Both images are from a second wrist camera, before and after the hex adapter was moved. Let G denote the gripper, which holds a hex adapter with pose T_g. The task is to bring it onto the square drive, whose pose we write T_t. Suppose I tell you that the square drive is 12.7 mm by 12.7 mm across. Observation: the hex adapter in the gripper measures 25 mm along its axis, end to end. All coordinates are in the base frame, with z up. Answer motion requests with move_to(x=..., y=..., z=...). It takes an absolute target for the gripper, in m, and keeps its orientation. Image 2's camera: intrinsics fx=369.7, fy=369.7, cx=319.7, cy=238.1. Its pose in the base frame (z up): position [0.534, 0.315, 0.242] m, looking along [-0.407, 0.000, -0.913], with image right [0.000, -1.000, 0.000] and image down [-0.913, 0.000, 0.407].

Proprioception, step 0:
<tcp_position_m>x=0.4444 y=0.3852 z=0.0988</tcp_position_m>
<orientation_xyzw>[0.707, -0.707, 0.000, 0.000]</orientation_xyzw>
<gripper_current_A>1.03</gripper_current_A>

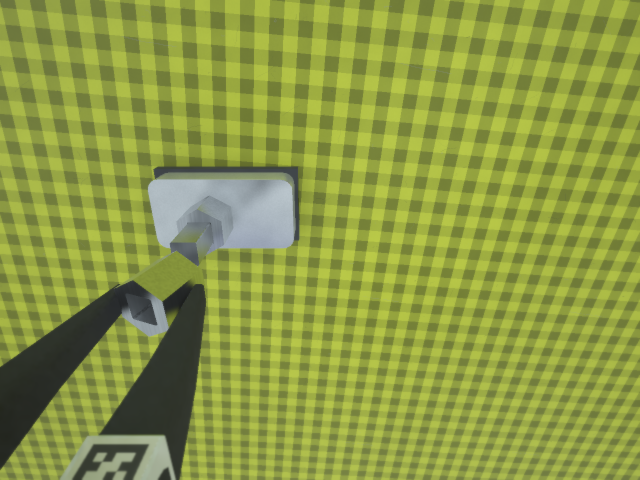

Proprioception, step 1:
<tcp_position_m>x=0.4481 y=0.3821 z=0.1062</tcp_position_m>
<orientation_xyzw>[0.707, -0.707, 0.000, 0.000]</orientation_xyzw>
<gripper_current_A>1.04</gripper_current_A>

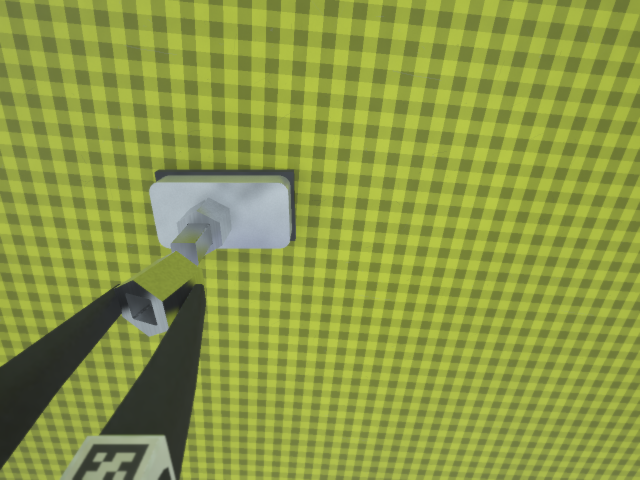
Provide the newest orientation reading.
[0.707, -0.707, 0.000, 0.000]
